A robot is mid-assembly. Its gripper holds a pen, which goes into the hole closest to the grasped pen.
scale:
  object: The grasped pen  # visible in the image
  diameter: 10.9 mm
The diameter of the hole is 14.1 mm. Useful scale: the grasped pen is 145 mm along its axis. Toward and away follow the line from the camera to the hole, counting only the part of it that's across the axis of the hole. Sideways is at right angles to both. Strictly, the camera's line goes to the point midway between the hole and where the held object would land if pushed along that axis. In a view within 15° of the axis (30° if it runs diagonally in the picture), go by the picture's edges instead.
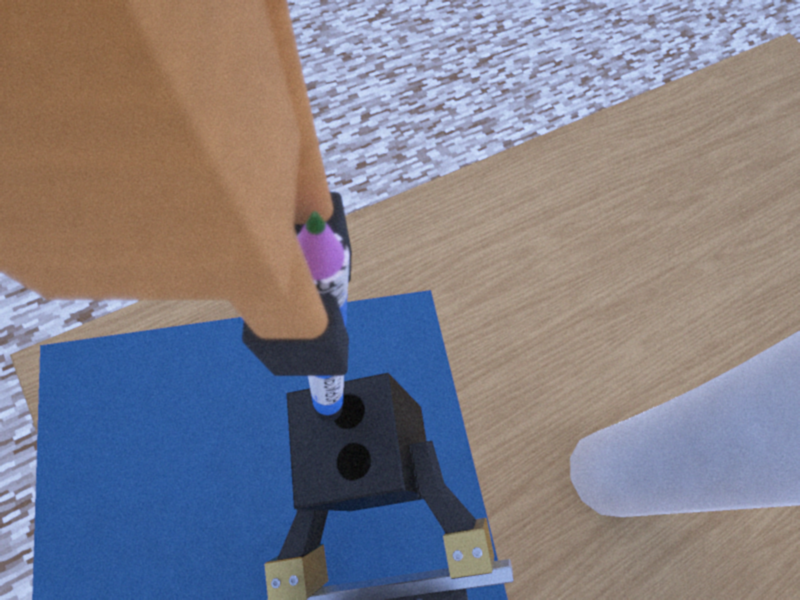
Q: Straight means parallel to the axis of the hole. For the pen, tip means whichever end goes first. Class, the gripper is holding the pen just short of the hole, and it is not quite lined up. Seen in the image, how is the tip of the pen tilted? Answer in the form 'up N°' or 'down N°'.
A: down 10°
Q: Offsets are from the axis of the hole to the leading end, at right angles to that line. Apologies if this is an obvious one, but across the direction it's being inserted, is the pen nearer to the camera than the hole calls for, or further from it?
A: further
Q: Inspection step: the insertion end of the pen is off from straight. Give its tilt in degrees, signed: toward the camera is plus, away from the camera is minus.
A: -15°
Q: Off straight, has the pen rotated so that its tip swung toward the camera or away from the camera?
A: Away from the camera
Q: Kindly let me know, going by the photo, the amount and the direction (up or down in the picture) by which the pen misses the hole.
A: Down, 3 mm
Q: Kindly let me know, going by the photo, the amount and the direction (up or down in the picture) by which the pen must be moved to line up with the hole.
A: Up, 3 mm
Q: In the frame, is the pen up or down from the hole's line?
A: It's down from the line in the frame.
